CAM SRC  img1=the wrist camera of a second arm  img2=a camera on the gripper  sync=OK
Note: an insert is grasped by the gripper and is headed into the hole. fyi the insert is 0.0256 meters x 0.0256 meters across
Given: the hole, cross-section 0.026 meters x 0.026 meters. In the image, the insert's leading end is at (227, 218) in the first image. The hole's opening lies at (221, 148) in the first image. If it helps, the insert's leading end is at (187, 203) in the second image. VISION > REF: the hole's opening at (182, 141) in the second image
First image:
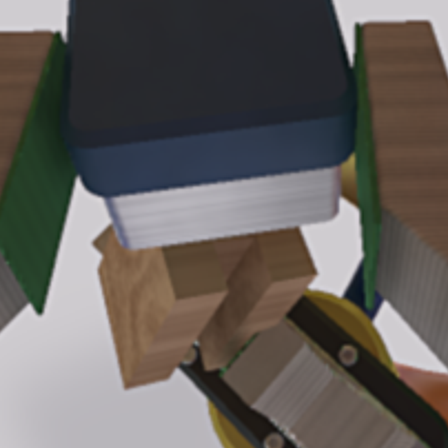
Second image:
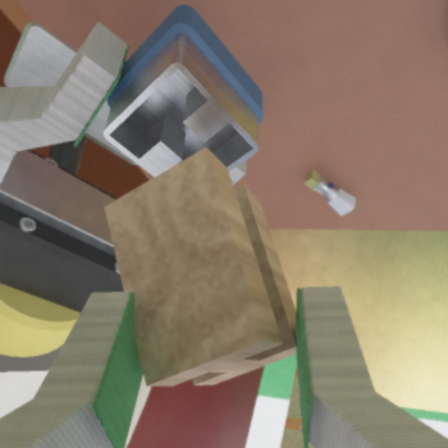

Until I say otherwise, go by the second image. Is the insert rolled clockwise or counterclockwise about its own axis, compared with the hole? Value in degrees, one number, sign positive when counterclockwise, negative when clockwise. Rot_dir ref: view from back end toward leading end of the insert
-12
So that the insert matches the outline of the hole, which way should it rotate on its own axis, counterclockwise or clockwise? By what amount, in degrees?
12° counterclockwise
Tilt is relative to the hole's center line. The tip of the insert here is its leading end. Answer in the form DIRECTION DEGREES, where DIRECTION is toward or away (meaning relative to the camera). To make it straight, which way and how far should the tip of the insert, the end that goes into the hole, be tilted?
away 12
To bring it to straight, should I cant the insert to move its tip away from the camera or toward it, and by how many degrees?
Tip away from the camera, 12°
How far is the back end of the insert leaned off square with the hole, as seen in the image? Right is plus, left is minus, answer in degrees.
19°
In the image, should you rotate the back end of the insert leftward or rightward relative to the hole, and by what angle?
Leftward, 19°
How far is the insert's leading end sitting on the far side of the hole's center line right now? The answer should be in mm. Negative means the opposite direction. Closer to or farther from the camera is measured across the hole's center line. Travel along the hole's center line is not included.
-2
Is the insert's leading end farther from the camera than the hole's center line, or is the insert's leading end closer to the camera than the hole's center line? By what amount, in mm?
2 mm closer
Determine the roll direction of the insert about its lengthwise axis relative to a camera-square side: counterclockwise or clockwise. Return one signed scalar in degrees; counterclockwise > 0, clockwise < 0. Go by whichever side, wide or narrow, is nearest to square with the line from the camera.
25
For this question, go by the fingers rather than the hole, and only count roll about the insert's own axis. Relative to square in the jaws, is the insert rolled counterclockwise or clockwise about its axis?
Counterclockwise
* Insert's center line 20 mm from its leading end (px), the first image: (196, 273)
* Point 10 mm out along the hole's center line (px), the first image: (228, 188)
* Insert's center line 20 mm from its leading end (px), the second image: (210, 282)
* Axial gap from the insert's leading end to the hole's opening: 24 mm
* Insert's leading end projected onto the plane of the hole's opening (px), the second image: (195, 136)
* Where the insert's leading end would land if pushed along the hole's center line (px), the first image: (213, 129)
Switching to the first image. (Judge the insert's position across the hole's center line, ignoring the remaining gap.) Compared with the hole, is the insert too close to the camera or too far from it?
Too far
